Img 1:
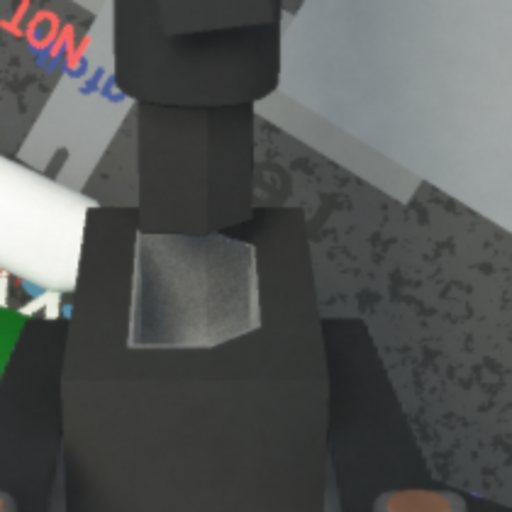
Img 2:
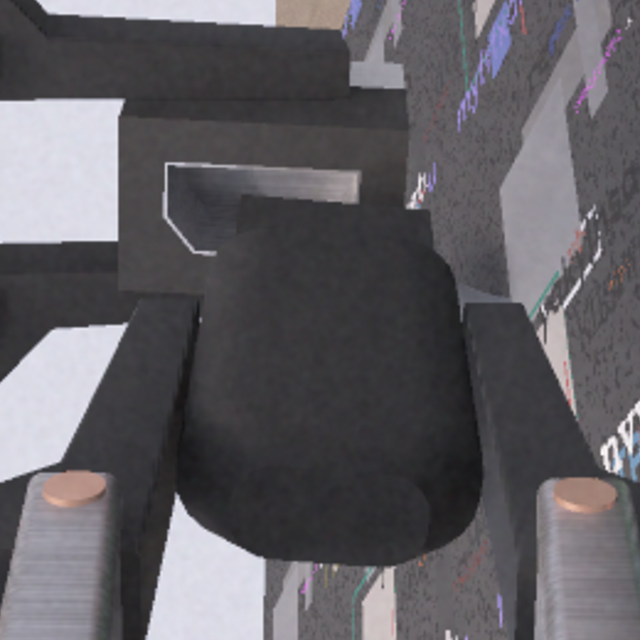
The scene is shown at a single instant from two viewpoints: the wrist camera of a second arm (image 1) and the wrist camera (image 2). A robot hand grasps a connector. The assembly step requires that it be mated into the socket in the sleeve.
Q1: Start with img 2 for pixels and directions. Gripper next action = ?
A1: Twist the connector 2° counterclockwise, as seen from its tail end. Move the connector 8.5 mm left. Then push it straight in.
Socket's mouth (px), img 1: x=195, y=284
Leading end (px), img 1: x=199, y=186
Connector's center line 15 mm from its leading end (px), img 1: x=199, y=41
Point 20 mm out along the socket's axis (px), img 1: x=195, y=86
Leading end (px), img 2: x=331, y=241
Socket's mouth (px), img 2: x=261, y=212
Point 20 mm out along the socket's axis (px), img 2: x=252, y=289
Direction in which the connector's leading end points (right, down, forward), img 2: [0.01, -0.36, 0.93]
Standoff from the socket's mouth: 6.3 mm
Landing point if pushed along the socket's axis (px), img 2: x=332, y=218
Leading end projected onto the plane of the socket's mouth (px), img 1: x=199, y=243
